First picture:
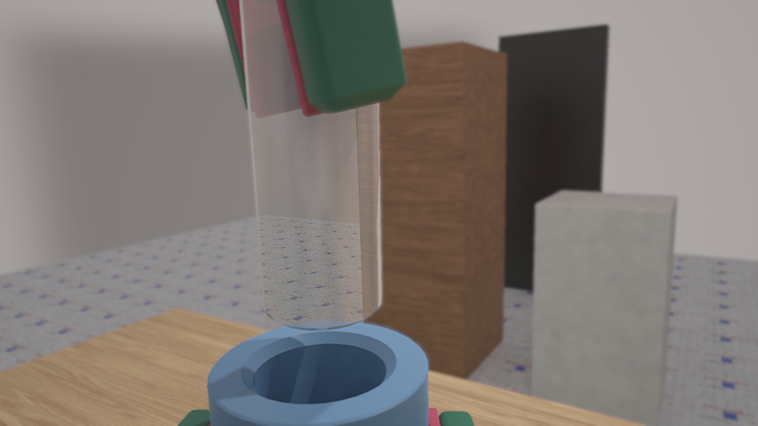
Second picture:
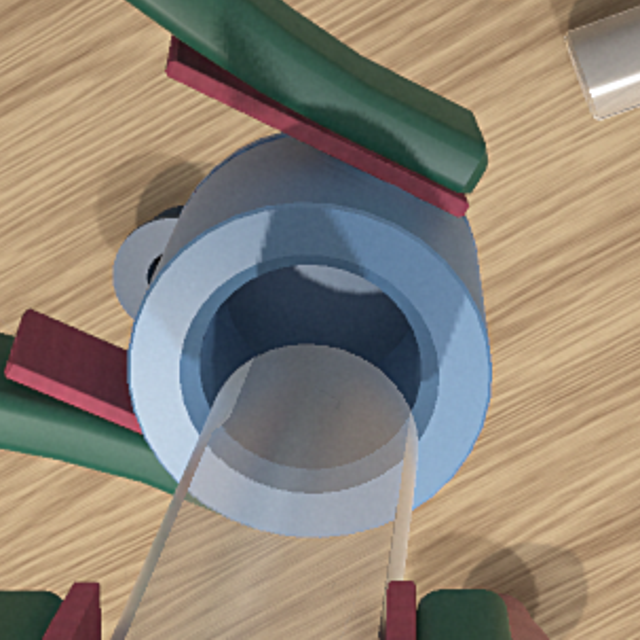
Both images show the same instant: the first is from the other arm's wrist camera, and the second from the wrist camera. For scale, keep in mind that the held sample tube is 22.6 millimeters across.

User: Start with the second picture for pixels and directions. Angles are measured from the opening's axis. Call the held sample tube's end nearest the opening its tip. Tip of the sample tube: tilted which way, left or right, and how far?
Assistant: 4.1° to the right
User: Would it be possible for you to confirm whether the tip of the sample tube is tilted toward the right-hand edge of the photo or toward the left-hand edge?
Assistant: It is tilted toward the right-hand edge.
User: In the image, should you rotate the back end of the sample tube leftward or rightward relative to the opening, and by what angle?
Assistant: Rightward, 4.1°
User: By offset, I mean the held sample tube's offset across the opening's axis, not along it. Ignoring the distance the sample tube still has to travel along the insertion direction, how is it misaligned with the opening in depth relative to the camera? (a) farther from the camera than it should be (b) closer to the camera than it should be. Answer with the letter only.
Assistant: a
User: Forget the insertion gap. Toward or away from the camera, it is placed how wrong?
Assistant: Too far away from the camera
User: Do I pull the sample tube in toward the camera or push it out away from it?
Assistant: Pull it in toward the camera, 1.5 mm.
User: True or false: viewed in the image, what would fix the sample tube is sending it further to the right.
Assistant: False
